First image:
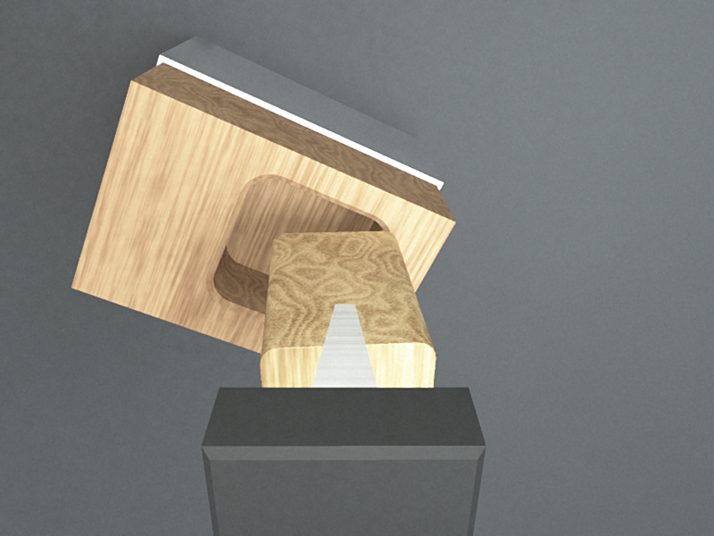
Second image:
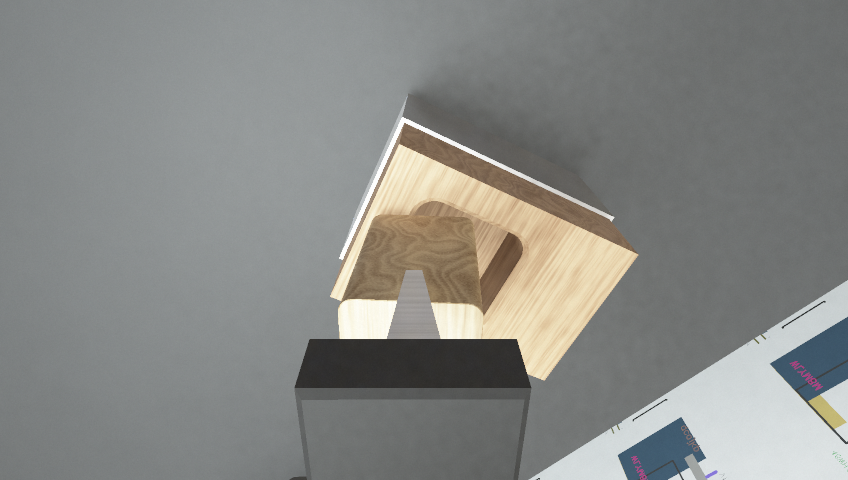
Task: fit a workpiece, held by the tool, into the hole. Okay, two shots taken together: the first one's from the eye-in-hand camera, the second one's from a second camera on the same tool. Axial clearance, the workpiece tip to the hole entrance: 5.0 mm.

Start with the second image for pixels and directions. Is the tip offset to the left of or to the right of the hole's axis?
Left
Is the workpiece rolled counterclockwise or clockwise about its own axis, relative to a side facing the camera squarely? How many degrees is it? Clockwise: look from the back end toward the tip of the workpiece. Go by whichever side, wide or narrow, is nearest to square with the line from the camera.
Counterclockwise, 5°
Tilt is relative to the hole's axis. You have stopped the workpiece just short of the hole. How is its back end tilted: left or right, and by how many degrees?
Left, 2°
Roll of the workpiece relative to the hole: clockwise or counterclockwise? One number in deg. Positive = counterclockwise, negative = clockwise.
24
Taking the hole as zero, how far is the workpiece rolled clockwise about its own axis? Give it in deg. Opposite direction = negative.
-24
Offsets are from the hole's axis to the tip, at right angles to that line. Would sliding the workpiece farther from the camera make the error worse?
No
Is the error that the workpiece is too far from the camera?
No
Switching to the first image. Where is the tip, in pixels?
(335, 286)
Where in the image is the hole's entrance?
(298, 264)
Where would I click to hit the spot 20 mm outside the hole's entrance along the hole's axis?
(295, 296)
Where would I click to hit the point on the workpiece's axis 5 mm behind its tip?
(336, 295)
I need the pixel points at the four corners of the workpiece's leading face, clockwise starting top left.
(271, 233), (398, 230), (392, 334), (277, 339)
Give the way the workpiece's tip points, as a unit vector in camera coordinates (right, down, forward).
[-0.08, -0.47, 0.88]
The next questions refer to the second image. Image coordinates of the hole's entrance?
(451, 268)
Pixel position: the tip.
(421, 261)
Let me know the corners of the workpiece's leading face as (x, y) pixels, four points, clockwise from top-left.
(370, 213), (474, 217), (469, 306), (373, 302)
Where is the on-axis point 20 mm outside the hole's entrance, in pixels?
(453, 296)
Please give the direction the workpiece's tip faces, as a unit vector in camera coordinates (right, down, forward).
[0.05, -0.42, 0.91]
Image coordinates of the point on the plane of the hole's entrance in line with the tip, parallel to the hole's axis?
(422, 255)
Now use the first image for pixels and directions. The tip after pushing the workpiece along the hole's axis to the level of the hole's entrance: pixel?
(335, 279)
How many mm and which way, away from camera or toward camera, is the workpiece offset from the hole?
4.9 mm away from the camera.
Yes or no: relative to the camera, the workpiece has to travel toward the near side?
Yes
